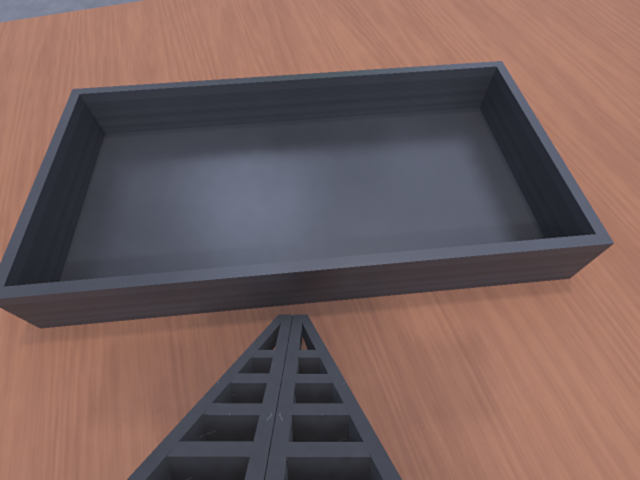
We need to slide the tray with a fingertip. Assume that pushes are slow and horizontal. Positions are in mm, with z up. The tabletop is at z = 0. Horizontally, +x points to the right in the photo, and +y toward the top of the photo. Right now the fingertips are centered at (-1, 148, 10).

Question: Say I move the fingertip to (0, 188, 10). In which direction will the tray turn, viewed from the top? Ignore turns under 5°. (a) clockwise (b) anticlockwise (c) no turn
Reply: c
